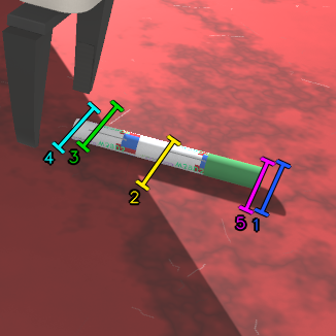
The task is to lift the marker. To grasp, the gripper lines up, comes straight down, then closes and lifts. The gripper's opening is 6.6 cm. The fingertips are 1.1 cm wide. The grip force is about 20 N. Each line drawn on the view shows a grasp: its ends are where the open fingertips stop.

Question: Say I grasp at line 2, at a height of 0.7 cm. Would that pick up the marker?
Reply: Yes
